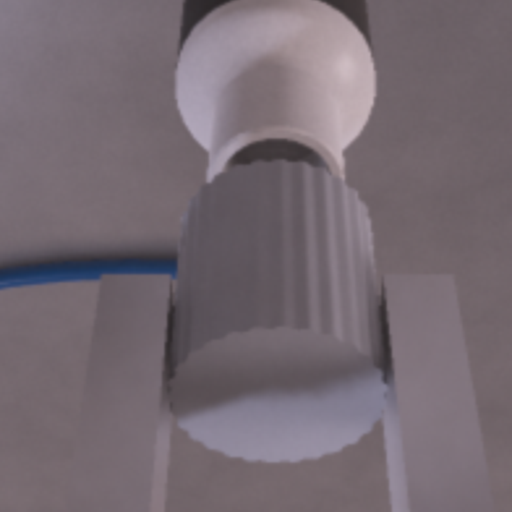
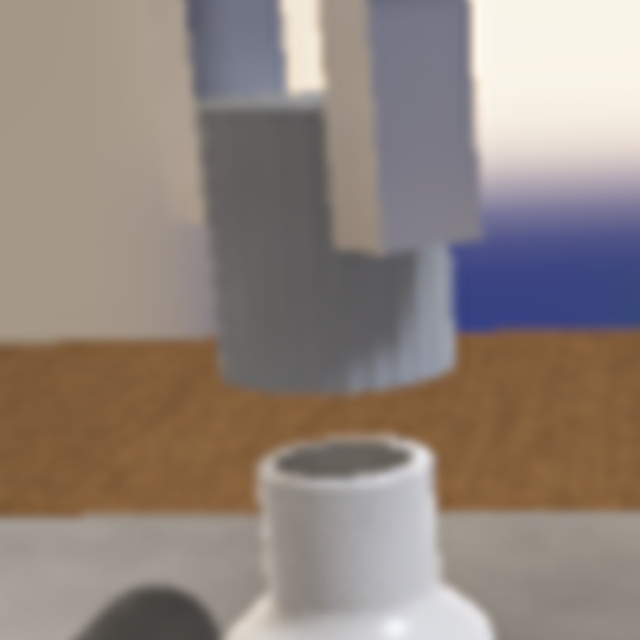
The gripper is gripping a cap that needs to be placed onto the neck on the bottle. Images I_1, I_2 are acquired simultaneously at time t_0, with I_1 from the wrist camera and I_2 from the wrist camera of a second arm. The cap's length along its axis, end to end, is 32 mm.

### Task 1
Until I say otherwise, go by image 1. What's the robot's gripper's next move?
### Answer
It's lined up and straight, so slide it straight on.
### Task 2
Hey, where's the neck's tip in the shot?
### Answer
(276, 183)
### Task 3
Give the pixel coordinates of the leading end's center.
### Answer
(275, 233)
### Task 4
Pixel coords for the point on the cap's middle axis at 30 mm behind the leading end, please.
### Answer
(277, 388)
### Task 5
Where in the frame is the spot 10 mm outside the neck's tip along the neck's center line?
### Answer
(276, 225)
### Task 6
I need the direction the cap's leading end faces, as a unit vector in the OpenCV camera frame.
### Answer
[0.00, -0.73, 0.68]
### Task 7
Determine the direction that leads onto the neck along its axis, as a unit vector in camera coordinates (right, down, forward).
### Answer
[0.00, -0.73, 0.68]
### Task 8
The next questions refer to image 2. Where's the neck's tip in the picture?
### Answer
(344, 459)
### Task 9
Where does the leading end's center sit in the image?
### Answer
(338, 367)
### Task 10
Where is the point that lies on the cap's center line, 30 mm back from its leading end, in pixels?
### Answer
(319, 115)
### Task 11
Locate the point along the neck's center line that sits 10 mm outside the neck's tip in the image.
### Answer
(338, 381)
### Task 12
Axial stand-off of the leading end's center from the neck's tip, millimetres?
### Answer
11.8 mm
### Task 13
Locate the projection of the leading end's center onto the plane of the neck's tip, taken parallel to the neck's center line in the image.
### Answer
(345, 459)
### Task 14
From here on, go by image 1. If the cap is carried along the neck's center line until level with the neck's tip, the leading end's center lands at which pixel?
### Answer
(275, 183)
